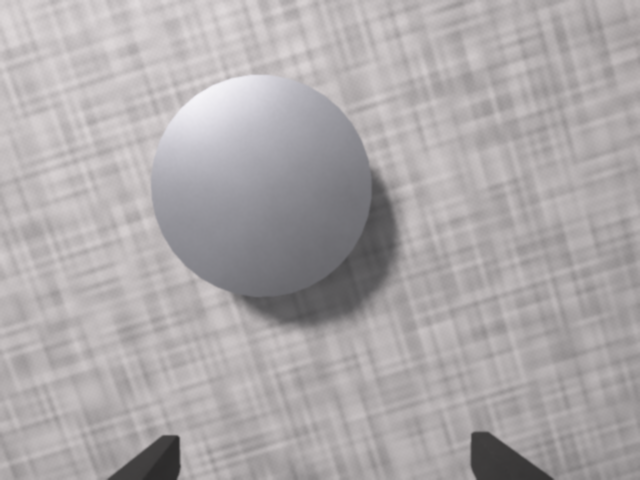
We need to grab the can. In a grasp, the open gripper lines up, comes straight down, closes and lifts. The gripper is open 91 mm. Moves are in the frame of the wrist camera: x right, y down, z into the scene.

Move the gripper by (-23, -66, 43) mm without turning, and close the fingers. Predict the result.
It's held firmly, and lifts cleanly.

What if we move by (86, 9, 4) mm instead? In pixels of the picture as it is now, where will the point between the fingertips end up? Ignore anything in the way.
(593, 473)

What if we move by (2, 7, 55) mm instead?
(329, 408)

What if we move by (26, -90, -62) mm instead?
(476, 104)
